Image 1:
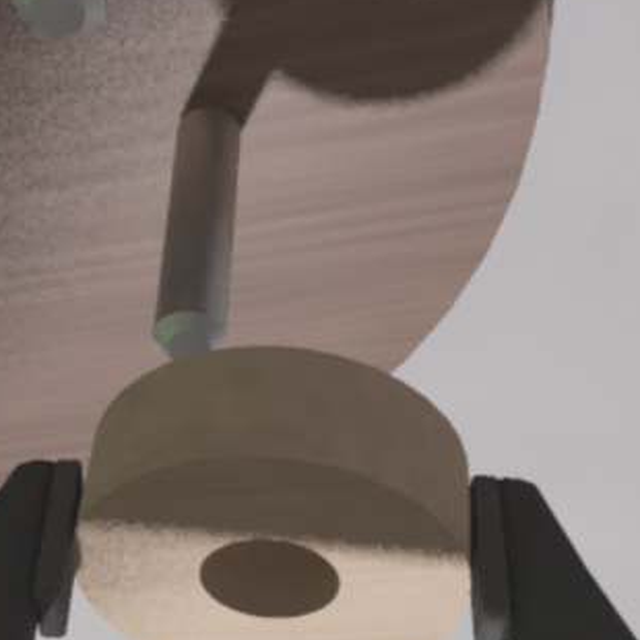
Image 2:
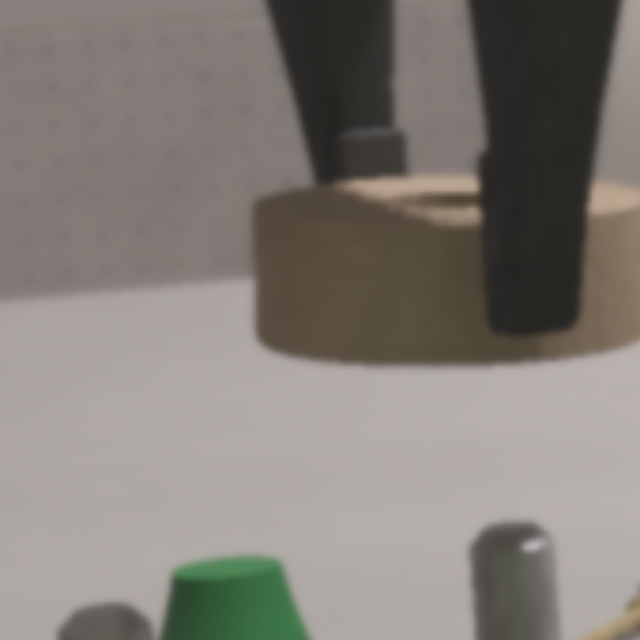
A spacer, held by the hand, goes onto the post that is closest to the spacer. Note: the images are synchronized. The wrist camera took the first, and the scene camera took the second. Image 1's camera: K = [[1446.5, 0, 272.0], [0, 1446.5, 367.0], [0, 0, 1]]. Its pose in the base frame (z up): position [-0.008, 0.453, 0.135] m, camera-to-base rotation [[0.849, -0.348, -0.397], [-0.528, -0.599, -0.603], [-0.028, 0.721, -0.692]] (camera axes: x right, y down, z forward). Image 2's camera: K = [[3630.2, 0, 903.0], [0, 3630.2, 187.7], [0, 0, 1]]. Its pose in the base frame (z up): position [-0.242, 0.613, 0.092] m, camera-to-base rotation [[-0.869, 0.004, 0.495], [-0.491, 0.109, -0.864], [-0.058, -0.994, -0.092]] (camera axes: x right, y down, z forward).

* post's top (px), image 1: (188, 348)
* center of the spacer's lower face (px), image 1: (279, 470)
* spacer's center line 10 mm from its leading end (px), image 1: (270, 566)
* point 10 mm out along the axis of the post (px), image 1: (180, 428)
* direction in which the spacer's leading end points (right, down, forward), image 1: [0.08, -0.74, 0.66]
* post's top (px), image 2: (510, 525)
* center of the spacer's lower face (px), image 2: (454, 335)
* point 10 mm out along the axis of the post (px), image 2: (502, 404)
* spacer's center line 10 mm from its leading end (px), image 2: (452, 216)
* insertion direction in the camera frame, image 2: [0.06, 0.99, 0.09]
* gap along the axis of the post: 15 mm
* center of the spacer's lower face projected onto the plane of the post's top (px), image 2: (467, 511)
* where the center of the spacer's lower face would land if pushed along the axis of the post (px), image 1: (283, 348)
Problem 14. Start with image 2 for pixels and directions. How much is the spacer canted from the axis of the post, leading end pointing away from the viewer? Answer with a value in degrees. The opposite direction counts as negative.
2
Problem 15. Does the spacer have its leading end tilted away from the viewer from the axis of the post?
yes
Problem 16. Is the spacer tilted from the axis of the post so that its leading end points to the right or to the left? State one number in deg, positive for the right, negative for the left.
-3
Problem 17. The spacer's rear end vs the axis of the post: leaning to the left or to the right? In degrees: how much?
right, 3 degrees
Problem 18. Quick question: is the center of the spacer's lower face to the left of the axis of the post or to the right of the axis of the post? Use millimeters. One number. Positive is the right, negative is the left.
-3
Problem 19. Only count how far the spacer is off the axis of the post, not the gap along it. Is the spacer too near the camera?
No
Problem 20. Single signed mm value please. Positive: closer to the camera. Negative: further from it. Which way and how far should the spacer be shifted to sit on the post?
8
